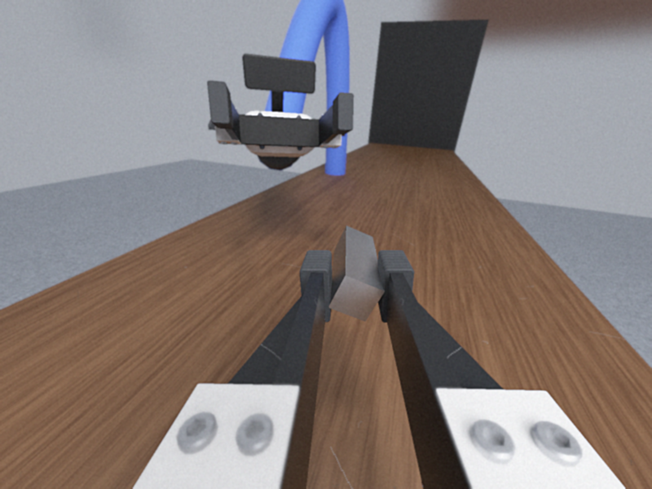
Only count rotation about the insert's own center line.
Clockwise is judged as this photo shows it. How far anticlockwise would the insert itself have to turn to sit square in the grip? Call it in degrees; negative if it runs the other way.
25
